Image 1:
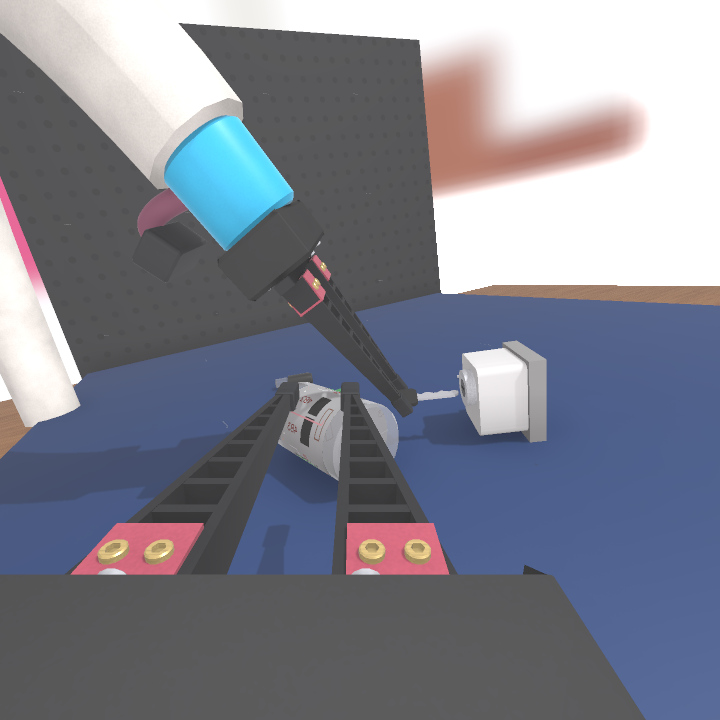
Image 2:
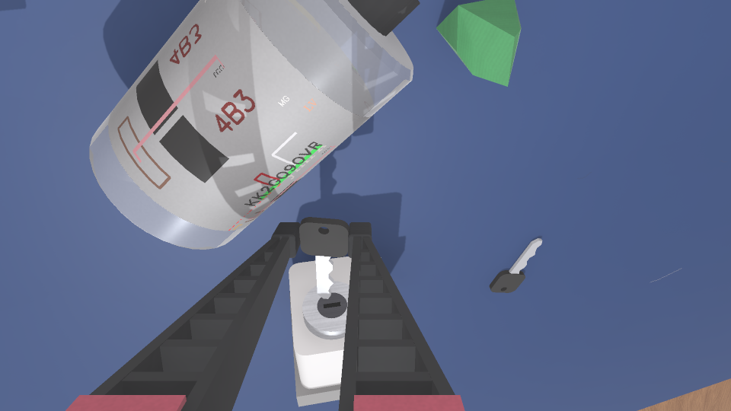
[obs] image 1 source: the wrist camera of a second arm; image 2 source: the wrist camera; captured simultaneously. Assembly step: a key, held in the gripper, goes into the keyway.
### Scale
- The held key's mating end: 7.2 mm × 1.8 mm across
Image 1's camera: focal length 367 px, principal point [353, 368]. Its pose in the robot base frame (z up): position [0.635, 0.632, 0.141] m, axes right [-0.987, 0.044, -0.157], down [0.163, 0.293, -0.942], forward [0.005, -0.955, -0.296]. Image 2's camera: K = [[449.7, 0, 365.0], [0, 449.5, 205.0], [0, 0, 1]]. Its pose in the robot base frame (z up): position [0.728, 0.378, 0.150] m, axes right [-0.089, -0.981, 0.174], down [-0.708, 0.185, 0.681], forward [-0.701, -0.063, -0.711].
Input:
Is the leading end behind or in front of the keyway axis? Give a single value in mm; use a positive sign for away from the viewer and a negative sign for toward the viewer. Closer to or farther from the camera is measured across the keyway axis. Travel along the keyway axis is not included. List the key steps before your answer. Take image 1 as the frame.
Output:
Image 1: leading end at [458, 392], keyway at [463, 388]
Image 2: leading end at [326, 297], keyway at [332, 305]
Let g be the gap along the axis, d the offset away from image 1's camera, and s the offset downward in image 1
s ≈ 2.6 mm
In image 1 it looks 3.6 mm out along the axis: 0.98 g + 0.18 d = 3.6
In image 2 it looks -2.4 mm across the axis (right is positive): 0.9 d - 0.44 s = -2.4
Solving: g = 3.9 mm, d = -1.4 mm
Answer: -1.4

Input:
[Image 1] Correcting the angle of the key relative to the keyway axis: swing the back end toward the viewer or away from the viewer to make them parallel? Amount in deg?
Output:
2° toward

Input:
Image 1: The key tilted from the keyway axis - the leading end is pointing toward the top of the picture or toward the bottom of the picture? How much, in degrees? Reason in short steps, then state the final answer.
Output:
Leading end at [458, 392]
30 mm back along its center line: [415, 396]
If it were straight, that would be at [416, 397]
The difference has a component of 0.7 px toward the top of the picture
At about 1.39 px/mm, that's 0.7 / 1.39 = 0.5 mm
Its back end leans asin(0.5 / 30) = 1° that way, so its leading end points toward the bottom of the picture
Answer: 1° down

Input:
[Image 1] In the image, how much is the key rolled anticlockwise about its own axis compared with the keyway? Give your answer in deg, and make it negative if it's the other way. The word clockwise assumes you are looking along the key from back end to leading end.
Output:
-14

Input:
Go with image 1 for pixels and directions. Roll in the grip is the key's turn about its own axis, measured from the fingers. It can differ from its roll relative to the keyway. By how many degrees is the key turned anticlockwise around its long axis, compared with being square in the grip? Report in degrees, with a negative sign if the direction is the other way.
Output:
-4

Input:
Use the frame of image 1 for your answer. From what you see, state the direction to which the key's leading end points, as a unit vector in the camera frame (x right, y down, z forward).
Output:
[0.98, -0.12, -0.13]

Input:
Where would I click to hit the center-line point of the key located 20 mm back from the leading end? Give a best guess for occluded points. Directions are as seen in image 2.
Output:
[325, 268]

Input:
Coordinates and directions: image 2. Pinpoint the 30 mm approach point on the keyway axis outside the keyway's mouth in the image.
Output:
[328, 261]

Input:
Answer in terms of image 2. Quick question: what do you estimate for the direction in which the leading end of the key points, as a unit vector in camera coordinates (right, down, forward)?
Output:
[-0.05, 0.72, 0.69]

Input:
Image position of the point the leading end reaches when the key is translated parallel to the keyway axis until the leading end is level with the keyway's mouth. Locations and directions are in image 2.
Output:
[326, 302]

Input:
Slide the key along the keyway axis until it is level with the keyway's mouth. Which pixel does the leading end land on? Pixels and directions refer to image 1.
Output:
[463, 391]
